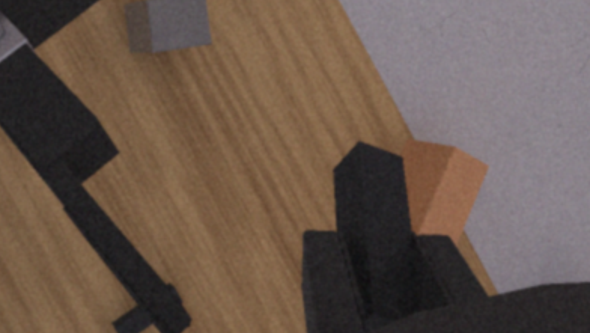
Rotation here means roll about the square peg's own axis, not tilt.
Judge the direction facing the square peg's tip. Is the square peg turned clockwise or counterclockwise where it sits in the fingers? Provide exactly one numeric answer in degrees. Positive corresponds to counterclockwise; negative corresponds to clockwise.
27
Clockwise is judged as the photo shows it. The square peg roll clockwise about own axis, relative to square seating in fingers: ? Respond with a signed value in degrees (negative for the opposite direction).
27
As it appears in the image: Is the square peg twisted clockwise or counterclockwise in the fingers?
clockwise
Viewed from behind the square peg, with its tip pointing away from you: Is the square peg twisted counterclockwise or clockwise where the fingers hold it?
clockwise
